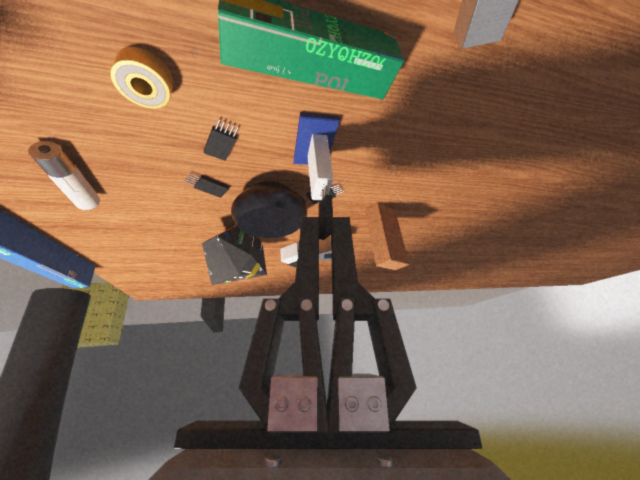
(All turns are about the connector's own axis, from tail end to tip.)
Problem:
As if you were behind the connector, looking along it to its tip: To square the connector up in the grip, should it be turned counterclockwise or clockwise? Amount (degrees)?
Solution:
Counterclockwise, 17°
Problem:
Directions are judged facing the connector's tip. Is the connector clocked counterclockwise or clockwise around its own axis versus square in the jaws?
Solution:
Counterclockwise
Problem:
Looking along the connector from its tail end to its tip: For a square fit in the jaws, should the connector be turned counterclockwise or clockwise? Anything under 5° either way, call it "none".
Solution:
Counterclockwise
